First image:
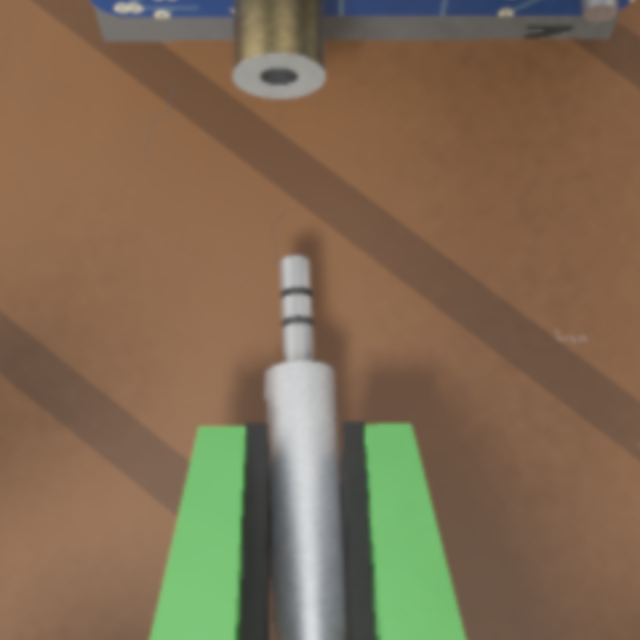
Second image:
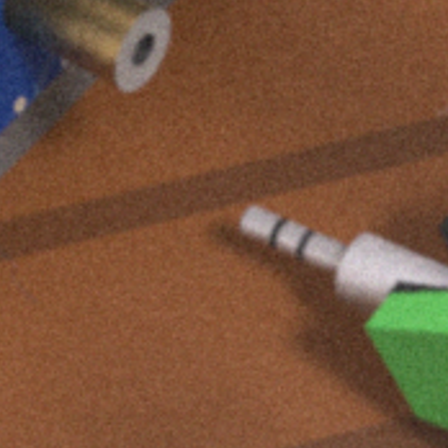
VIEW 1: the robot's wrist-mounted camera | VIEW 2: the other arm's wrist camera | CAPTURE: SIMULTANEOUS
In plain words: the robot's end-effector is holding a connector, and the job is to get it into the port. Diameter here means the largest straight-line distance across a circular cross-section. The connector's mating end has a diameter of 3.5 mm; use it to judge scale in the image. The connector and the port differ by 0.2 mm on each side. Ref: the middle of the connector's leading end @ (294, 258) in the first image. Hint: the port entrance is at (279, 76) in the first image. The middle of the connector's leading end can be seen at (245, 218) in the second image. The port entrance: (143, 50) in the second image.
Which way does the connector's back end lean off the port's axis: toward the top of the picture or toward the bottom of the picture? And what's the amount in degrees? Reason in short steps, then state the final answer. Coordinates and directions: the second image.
Tip at (245, 218)
10 mm back along its center line: (322, 252)
If it were straight, that would be at (321, 259)
The difference has a component of 6.7 px toward the top of the picture
At about 9.2 px/mm, that's 6.7 / 9.2 = 0.7 mm
Its back end leans asin(0.7 / 10) = 4° that way, so its tip points toward the bottom of the picture
Answer: 4 degrees up
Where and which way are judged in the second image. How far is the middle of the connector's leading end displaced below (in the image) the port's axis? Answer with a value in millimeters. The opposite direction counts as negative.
10.9
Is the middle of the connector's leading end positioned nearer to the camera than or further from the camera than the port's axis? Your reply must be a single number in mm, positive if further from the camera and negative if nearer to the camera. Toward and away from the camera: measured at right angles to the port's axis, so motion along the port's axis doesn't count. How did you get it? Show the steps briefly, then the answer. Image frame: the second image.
The second image: tip at (245, 218), port at (143, 50)
The first image: tip at (294, 258), port at (279, 76)
Let g be the gap along the axis, d the offset away from the second image's camera, and s the offset downward in the second image
s ≈ 10.9 mm
In the second image it looks 18.5 mm out along the axis: 0.89 g + 0.46 d - 0.02 s = 18.5
In the first image it looks 1.6 mm across the axis (right is positive): 0.56 d - 0.83 s = 1.6
Solving: g = 11.2 mm, d = 19.0 mm
Answer: 19.0
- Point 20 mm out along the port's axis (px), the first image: (280, 265)
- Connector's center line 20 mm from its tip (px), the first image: (302, 425)
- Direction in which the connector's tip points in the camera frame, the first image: [-0.06, -0.95, 0.31]
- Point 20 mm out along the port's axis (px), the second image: (305, 131)
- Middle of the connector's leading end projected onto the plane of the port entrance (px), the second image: (164, 175)
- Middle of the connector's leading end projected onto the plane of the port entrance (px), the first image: (293, 166)
